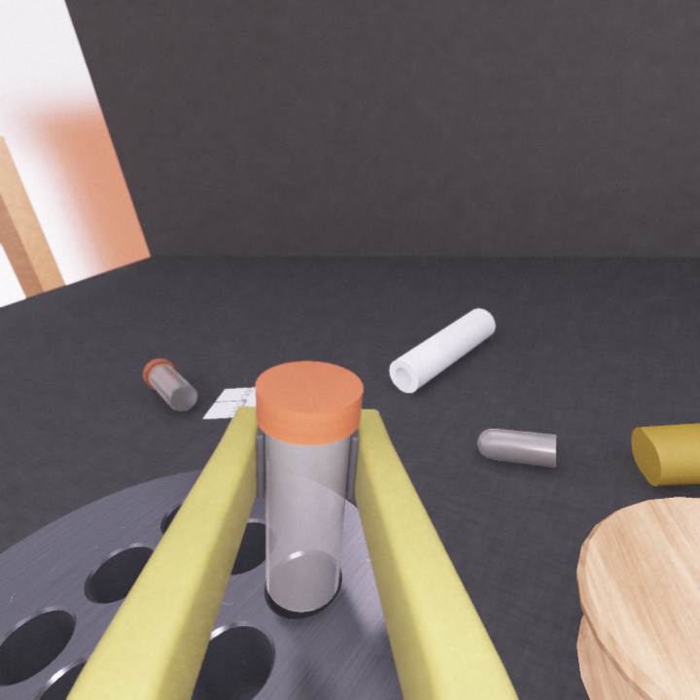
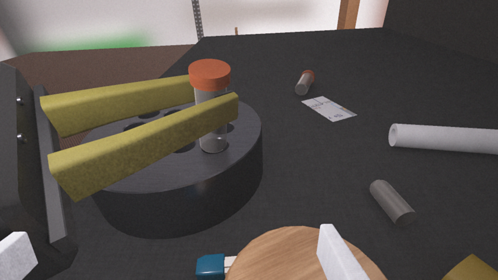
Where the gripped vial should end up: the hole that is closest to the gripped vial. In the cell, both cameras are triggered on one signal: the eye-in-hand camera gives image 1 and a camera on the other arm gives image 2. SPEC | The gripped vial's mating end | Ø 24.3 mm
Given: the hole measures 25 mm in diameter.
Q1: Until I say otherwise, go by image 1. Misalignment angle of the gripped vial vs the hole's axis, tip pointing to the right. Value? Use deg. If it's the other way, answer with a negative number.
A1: -12
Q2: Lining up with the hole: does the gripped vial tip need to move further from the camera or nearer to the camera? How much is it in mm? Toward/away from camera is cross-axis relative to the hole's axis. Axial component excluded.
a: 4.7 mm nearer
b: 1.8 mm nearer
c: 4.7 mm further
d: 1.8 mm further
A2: d
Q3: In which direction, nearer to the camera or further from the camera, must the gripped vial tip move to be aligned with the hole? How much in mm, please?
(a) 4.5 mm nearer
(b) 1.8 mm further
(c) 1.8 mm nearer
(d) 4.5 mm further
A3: b
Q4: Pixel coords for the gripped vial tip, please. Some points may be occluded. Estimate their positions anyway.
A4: (302, 581)
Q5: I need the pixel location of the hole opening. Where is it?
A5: (303, 581)
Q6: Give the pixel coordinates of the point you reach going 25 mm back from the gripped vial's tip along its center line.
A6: (304, 524)
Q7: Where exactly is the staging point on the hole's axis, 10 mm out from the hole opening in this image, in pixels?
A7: (297, 561)
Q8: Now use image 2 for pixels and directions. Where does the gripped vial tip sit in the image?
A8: (213, 143)
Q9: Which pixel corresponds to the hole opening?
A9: (215, 145)
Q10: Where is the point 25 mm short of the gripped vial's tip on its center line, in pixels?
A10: (212, 123)
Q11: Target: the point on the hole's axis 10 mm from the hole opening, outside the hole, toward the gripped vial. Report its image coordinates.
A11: (213, 136)
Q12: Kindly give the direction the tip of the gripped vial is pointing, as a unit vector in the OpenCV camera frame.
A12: [-0.07, 0.72, 0.69]
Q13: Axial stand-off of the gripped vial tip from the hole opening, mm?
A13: 2.6 mm
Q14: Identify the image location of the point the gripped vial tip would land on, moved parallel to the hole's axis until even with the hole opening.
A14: (213, 146)
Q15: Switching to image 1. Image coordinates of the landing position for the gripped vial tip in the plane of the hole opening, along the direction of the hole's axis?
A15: (304, 586)
